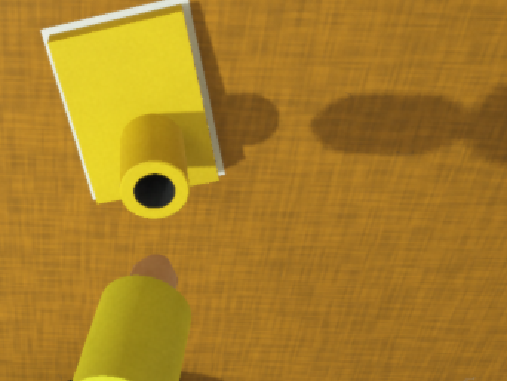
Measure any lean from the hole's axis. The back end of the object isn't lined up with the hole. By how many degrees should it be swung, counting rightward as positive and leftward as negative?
+12°
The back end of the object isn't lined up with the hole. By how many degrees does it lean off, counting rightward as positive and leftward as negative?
-12°
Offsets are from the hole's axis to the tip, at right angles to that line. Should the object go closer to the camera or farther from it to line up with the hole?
Closer
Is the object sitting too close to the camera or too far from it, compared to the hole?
Too far
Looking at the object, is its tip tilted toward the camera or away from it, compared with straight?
toward
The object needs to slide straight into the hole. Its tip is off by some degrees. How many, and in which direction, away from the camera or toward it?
2 degrees, toward the camera.
